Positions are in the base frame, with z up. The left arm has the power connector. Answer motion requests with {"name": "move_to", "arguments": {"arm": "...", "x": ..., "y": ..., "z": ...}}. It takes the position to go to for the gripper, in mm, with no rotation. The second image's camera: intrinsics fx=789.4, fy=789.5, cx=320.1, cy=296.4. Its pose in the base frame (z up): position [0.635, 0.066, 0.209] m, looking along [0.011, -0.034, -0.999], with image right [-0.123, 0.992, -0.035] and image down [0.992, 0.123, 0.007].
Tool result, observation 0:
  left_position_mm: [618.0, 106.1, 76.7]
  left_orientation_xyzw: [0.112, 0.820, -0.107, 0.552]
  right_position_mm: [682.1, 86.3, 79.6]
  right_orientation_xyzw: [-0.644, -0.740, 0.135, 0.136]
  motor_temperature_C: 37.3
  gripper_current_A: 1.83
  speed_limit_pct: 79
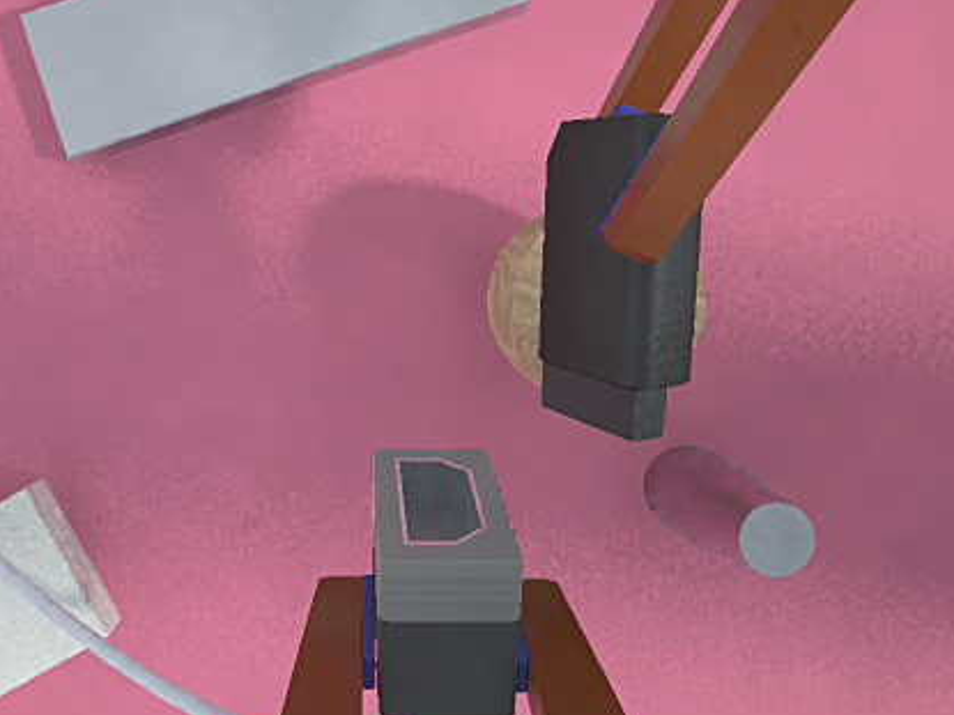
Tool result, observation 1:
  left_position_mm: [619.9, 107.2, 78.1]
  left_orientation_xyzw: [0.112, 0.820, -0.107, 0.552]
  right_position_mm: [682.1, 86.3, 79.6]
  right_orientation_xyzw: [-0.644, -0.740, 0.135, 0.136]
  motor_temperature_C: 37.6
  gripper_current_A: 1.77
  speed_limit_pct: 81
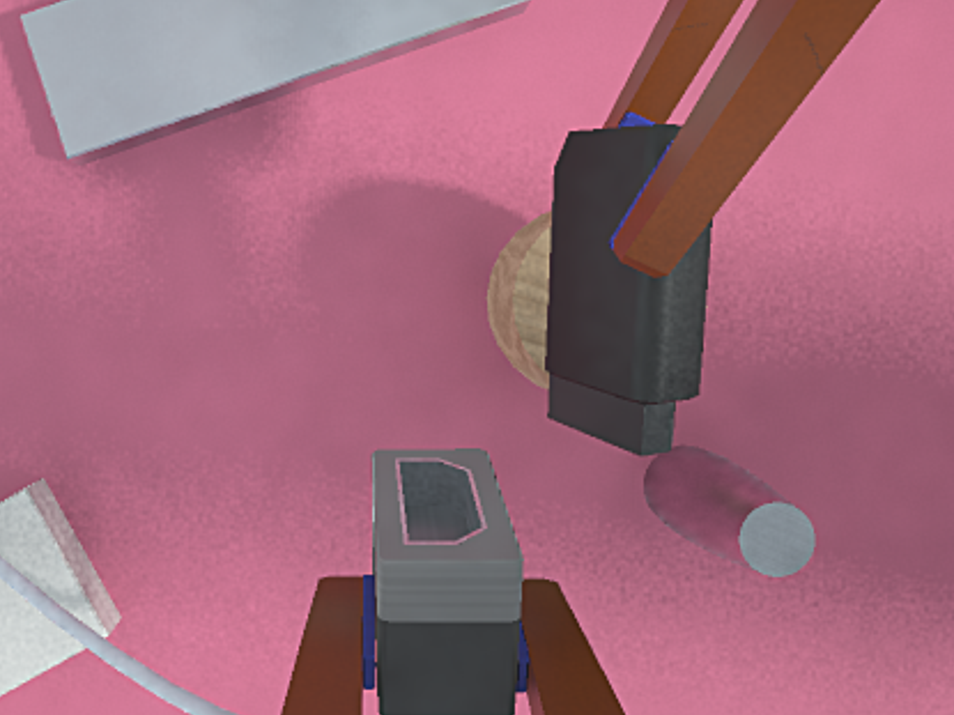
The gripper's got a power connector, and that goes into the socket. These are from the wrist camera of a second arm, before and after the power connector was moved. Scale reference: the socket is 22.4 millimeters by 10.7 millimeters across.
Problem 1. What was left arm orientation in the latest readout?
[0.112, 0.820, -0.107, 0.552]
